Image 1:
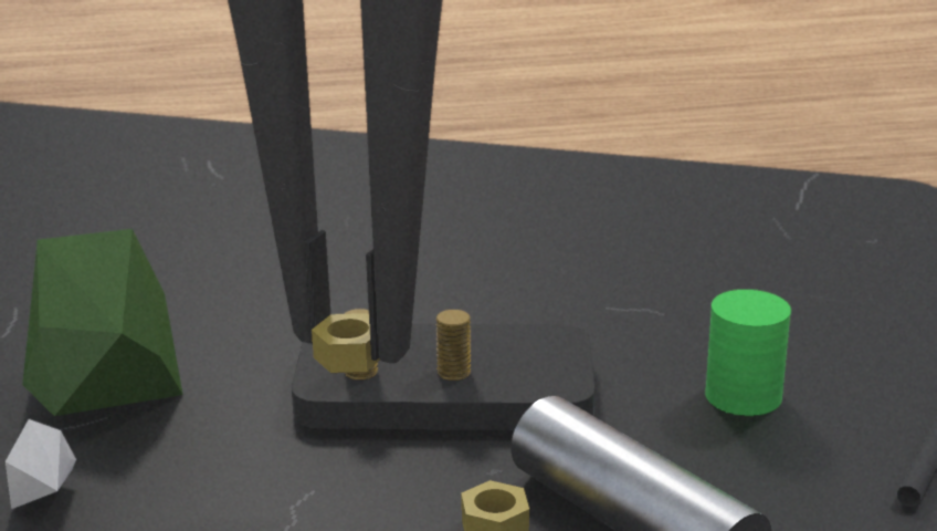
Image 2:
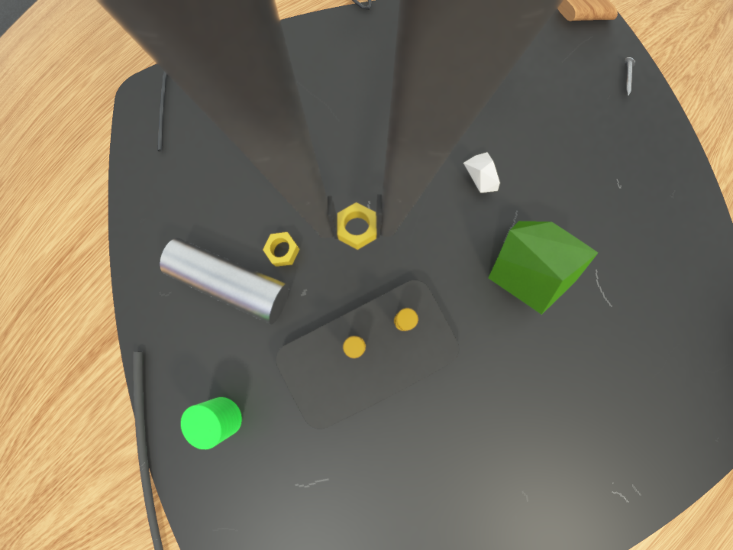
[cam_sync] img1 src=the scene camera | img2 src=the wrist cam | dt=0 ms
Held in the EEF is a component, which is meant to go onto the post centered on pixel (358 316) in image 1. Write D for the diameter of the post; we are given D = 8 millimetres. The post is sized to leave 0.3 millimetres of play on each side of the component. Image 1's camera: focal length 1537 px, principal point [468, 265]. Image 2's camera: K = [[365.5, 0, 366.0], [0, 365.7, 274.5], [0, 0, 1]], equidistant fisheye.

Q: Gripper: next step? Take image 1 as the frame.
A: Shift the component 2.3 mm right and 35.3 mm farther from the camera. Then guide it straight on.
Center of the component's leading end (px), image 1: [349, 357]
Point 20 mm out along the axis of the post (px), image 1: [355, 236]
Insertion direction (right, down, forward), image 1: [0.01, 0.90, 0.44]
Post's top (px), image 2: [407, 319]
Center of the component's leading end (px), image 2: [357, 229]
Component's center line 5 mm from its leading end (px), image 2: [356, 224]
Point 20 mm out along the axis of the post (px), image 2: [413, 315]
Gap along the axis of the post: 9.1 mm
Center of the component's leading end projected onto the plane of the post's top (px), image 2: [358, 236]
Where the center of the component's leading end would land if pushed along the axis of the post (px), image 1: [351, 396]
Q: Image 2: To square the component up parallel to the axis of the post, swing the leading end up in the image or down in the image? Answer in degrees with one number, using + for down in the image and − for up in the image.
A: 0
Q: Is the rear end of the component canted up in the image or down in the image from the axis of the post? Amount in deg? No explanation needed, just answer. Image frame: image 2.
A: 0 degrees
